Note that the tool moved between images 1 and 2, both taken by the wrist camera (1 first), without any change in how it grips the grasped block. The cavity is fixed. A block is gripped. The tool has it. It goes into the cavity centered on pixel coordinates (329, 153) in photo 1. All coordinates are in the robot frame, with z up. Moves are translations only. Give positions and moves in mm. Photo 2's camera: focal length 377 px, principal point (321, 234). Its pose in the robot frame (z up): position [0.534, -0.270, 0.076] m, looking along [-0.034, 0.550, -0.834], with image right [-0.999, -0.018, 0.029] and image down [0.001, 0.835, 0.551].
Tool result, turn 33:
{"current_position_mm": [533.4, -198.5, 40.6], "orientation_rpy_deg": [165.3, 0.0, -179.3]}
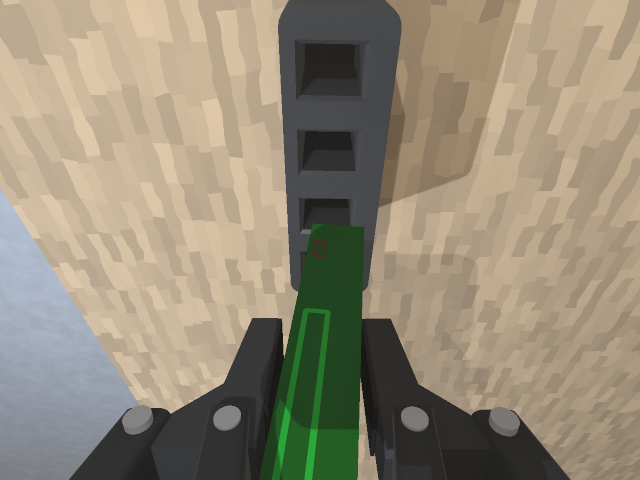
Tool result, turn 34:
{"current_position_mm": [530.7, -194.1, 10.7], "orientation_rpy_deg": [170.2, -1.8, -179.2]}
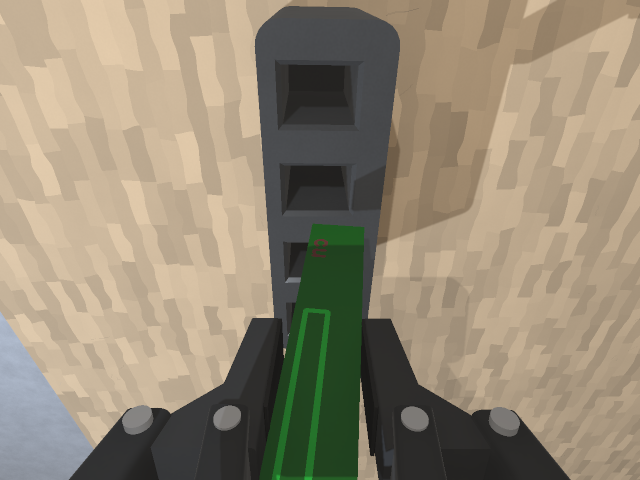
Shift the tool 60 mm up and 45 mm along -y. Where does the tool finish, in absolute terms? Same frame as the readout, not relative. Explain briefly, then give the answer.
Now at [530.7, -194.1, 10.7]
Move by [0.0, -45.0, 60.0]
x: 530.7 + 0.0 = 530.7
y: -194.1 - 45.0 = -239.1
z: 10.7 + 60.0 = 70.7
=> [530.7, -239.1, 70.7]

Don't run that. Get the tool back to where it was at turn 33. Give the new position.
[533.4, -198.5, 40.6]
